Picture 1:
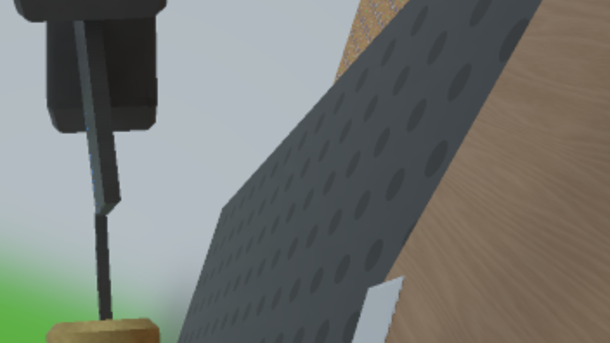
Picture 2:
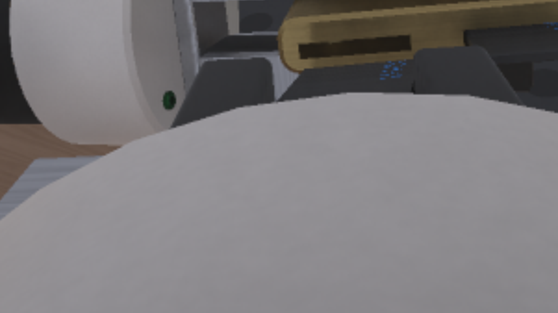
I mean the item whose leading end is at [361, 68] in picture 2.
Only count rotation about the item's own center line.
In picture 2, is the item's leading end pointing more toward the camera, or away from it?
away
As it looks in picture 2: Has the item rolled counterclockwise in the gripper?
yes
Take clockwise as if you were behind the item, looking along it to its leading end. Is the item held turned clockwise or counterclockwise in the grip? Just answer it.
counterclockwise
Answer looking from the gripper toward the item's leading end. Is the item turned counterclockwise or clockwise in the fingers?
counterclockwise
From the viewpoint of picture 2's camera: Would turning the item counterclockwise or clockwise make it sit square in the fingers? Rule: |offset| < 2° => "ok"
clockwise
